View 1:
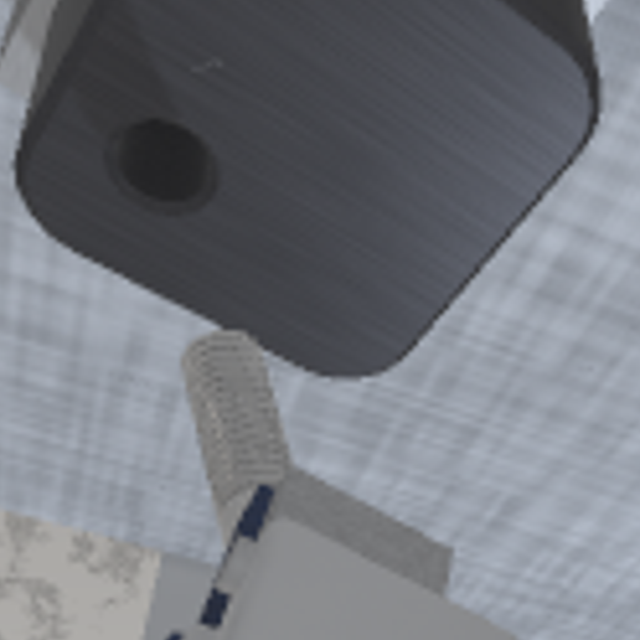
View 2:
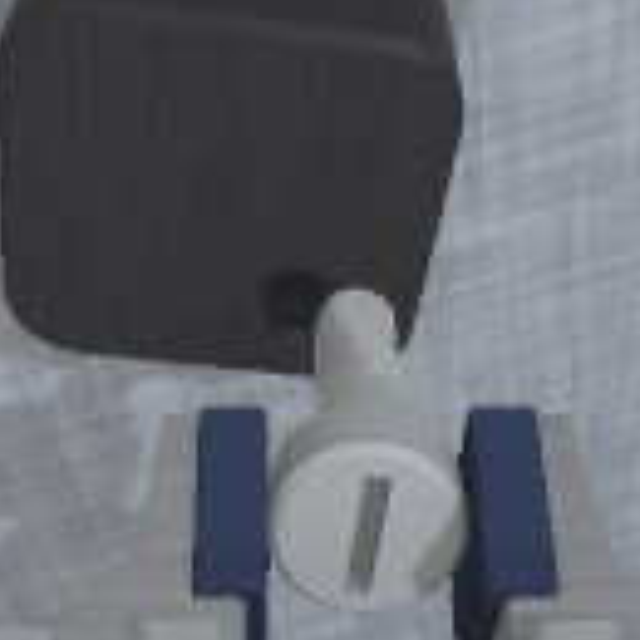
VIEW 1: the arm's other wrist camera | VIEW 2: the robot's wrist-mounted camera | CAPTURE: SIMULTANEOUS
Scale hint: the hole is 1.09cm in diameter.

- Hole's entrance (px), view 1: (162, 167)
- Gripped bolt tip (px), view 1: (222, 358)
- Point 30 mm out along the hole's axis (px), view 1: (140, 327)
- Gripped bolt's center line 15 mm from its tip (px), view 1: (246, 452)
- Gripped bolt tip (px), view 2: (355, 323)
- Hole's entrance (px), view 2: (294, 304)
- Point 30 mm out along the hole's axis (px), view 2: (292, 442)
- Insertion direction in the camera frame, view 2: [0.01, -0.72, 0.69]
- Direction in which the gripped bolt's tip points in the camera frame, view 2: [0.03, -0.54, 0.84]
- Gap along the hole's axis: 20.0 mm
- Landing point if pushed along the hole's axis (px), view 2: (351, 236)
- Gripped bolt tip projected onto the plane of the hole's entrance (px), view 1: (230, 256)
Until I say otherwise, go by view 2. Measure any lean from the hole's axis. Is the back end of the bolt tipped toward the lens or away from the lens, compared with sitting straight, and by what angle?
Toward the lens, 14°
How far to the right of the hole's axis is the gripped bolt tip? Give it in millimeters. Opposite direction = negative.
8.2
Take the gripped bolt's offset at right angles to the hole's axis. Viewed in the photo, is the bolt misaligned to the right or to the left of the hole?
Right
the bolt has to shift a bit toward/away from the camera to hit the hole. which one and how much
away, 11.1 mm
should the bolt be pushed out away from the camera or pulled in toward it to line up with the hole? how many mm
pushed out away from the camera, 11.1 mm
